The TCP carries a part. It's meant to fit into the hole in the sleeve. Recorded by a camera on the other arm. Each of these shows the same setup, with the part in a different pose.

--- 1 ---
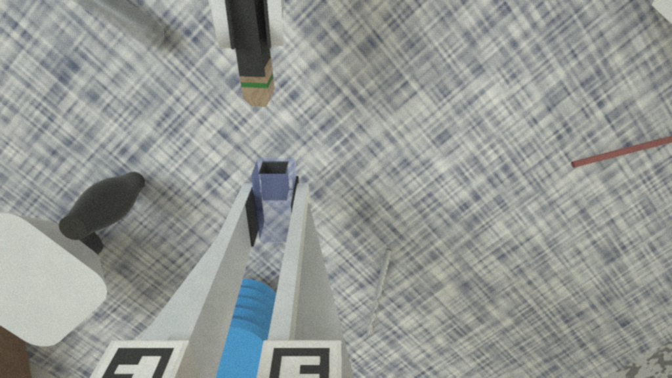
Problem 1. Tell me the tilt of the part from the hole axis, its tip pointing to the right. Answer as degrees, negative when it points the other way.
2

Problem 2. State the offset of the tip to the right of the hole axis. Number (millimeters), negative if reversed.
-2.5

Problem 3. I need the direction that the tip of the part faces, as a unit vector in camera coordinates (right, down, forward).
[0.01, 0.78, 0.63]

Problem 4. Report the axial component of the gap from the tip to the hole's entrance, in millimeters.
24.3

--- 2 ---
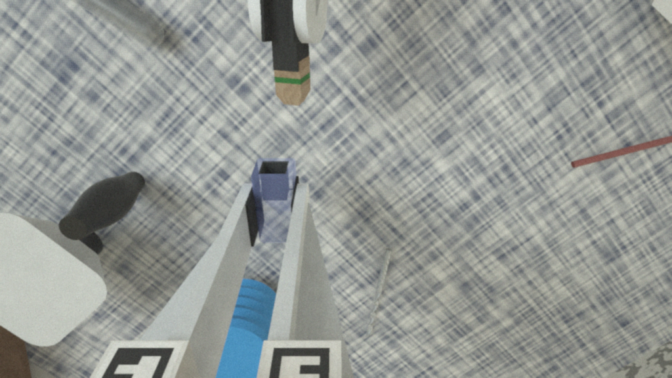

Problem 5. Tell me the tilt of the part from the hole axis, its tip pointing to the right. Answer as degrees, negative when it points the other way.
0

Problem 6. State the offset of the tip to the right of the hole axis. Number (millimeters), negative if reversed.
9.2

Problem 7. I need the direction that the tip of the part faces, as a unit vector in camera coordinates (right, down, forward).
[0.00, 0.85, 0.52]

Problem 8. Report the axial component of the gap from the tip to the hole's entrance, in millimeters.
26.0

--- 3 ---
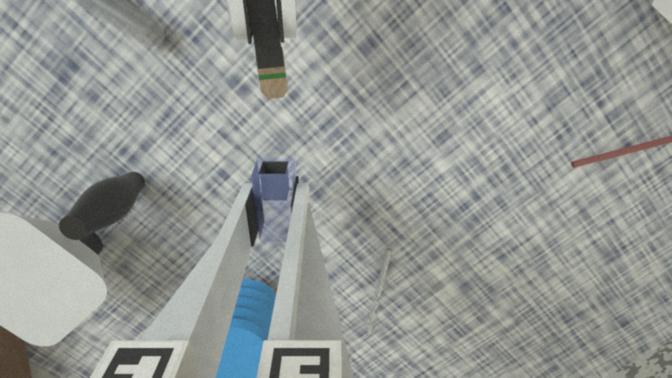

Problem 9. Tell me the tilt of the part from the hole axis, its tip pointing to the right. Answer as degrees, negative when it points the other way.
3

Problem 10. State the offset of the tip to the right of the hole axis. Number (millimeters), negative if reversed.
3.0

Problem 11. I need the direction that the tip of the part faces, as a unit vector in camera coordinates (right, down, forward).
[0.03, 0.76, 0.64]

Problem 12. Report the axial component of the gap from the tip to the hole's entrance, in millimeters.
27.4

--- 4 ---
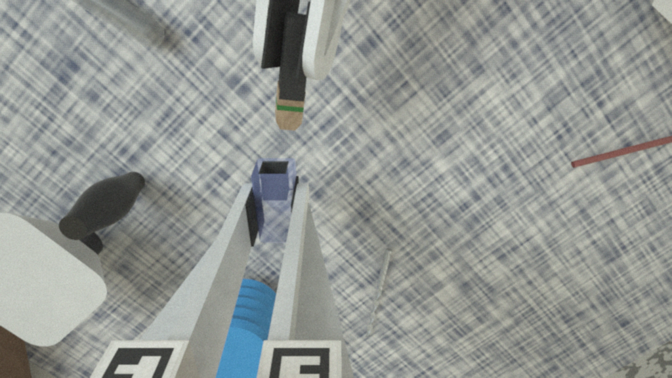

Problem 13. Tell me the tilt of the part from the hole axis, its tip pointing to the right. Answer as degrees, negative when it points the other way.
-9

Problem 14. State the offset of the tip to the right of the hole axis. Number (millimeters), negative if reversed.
6.2

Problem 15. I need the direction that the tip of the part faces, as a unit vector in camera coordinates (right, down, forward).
[-0.16, 0.83, 0.53]

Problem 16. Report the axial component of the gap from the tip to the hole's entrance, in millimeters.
16.3

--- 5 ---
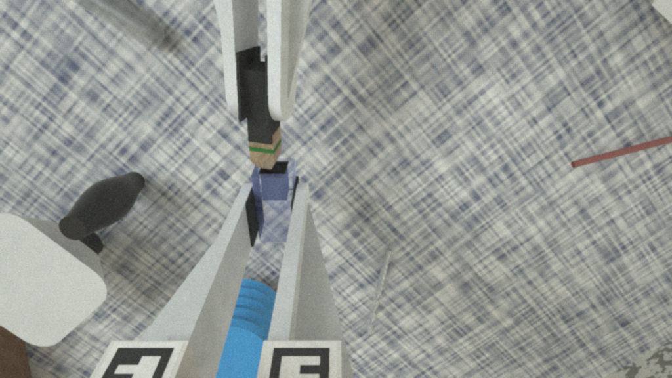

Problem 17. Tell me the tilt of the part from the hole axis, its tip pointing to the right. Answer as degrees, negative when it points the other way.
-2

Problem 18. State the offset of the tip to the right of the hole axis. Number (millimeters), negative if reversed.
-2.6

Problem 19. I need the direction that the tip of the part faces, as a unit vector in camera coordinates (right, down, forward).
[-0.05, 0.82, 0.58]

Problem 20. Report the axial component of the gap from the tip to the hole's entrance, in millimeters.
1.2
